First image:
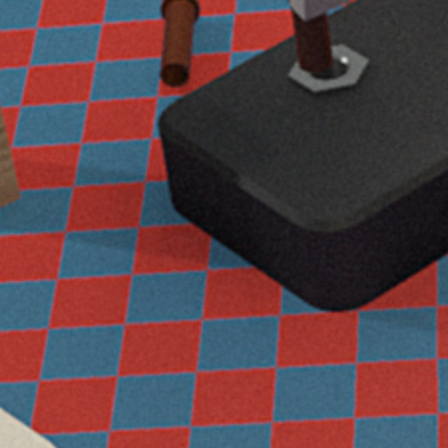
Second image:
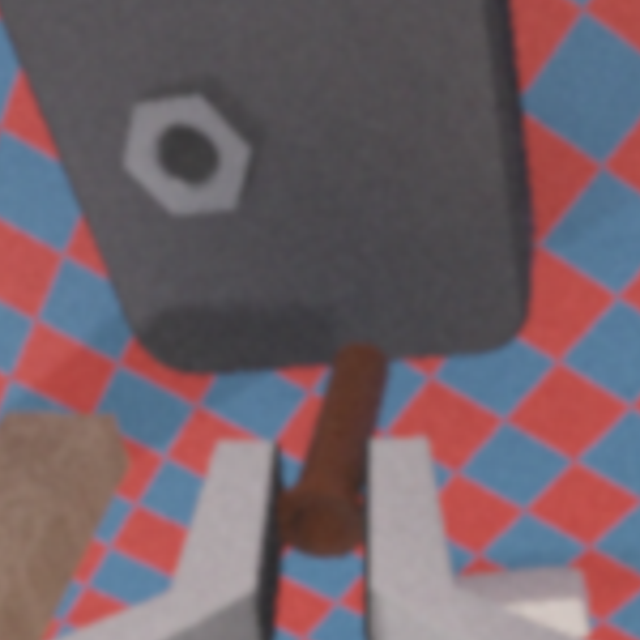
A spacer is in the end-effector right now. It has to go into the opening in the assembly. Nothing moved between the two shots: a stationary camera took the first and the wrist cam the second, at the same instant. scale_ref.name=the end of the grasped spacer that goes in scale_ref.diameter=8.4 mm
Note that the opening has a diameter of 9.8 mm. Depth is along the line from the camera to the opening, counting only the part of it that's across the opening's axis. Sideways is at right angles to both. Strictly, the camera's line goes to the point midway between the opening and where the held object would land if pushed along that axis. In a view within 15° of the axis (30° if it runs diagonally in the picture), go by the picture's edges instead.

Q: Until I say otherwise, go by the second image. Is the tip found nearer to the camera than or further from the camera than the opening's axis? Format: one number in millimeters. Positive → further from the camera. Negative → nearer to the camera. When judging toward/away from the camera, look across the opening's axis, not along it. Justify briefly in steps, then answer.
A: The second image: tip at [362, 366], opening at [186, 157]
The first image: tip at [315, 62], opening at [328, 67]
Let g be the gap along the axis, d the offset away from the second image's camera, and s the offset to the right in the second image
s ≈ 35.9 mm
In the second image it looks 9.2 mm out along the axis: 0.51 g + 0.84 d - 0.18 s = 9.2
In the first image it looks 1.5 mm out along the axis: 0.82 g - 0.57 s = 1.5
Solving: g = 26.8 mm, d = 2.4 mm
Answer: 2.4
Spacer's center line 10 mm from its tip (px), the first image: [311, 28]
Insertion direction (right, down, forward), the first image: [0.13, 0.81, 0.58]
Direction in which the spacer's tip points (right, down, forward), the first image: [0.13, 0.81, 0.58]
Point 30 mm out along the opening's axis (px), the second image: [121, 253]
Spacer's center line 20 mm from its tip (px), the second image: [337, 456]
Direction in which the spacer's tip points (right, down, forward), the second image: [0.12, -0.65, 0.75]
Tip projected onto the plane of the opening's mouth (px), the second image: [387, 273]
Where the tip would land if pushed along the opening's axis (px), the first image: [327, 152]
